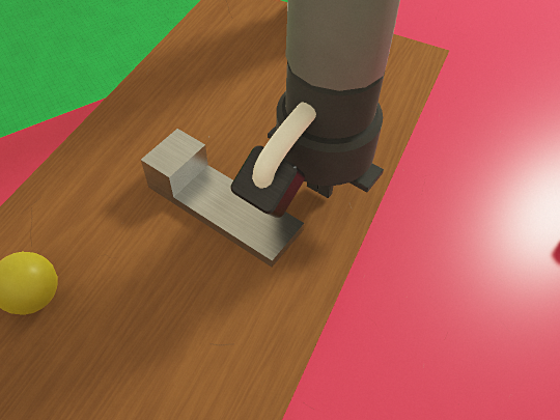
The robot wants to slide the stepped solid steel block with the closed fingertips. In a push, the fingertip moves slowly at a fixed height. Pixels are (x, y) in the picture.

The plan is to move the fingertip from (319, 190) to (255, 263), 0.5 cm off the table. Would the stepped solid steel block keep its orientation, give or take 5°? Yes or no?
No
